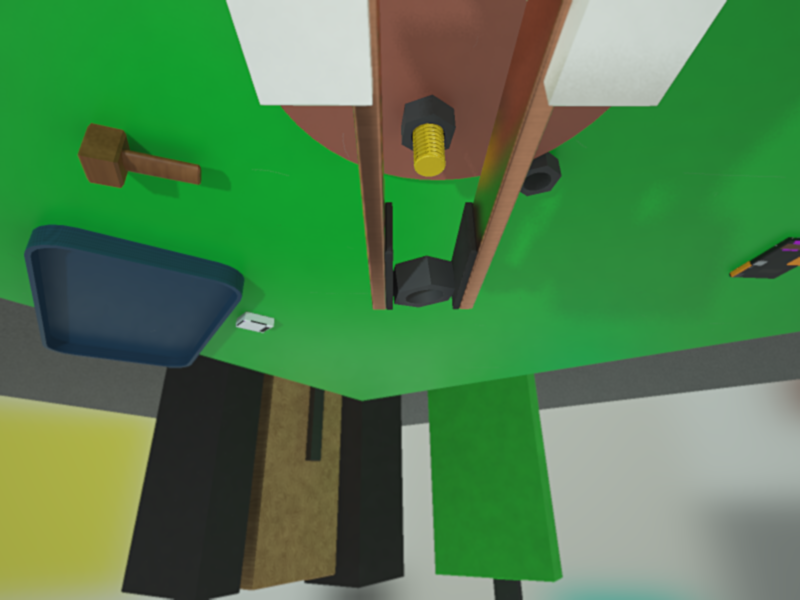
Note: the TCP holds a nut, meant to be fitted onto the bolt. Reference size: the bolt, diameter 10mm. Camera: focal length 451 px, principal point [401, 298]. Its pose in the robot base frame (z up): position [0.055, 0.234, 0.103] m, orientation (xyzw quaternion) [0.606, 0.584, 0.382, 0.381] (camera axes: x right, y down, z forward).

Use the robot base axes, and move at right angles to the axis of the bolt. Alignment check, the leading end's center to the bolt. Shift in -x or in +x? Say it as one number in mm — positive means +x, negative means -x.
-3.2

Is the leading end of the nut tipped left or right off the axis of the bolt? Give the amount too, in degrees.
5° left

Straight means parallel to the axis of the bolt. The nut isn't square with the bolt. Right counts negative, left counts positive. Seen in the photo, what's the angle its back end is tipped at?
-5°

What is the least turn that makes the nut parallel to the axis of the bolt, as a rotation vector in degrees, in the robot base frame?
[6, -5, 0]

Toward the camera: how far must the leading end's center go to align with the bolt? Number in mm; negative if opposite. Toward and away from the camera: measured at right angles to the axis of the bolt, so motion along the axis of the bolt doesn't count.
3.0

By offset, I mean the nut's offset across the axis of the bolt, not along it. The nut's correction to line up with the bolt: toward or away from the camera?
Toward

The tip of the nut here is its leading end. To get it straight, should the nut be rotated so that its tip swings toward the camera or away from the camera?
Away from the camera

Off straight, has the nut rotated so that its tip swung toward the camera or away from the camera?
Toward the camera
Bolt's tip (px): [429, 166]
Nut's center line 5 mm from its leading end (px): [422, 285]
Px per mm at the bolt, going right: 3.2
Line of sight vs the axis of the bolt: 49°
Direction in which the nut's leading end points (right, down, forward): [-0.12, -0.94, 0.33]
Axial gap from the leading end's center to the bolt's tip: 34.0 mm
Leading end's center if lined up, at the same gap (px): [435, 263]
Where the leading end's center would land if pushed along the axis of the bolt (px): [416, 174]
